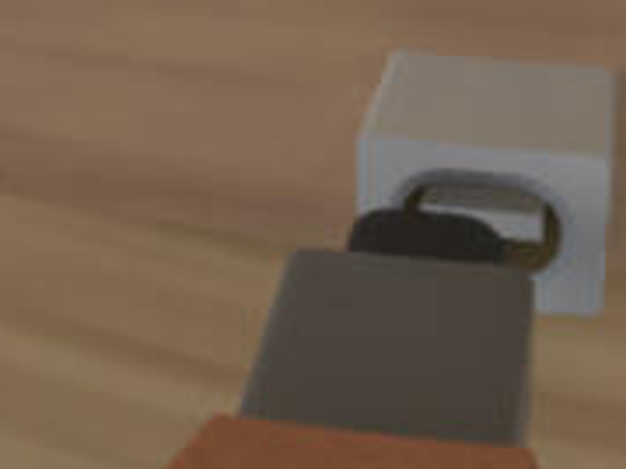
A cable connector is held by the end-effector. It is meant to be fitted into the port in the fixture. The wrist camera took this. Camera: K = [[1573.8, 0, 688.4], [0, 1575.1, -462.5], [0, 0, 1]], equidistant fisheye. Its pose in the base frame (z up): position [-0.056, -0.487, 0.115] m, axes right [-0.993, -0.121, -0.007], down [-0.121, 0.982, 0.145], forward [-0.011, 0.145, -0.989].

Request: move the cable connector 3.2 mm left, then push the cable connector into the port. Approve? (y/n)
No. That move goes the wrong way. Swing the cable connector's back end 2° left and 6° towards the camera, pivoting on its tip. Move the cable connector 3.2 mm right. Then push it straight in.
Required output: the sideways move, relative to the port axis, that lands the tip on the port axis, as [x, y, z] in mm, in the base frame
[-3.2, 0.5, 0.0]
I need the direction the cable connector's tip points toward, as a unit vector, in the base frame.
[0.02, -0.11, -0.99]
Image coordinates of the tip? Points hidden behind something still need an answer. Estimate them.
[428, 248]
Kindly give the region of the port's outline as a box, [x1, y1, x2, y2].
[398, 179, 562, 277]
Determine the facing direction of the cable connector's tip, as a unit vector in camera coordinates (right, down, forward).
[0.00, -0.25, 0.97]
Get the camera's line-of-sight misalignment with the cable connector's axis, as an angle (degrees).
42
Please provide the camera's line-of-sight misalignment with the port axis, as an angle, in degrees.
34
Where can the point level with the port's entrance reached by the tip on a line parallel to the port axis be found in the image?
[437, 217]
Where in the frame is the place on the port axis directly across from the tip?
[472, 260]
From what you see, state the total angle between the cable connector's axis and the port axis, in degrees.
6
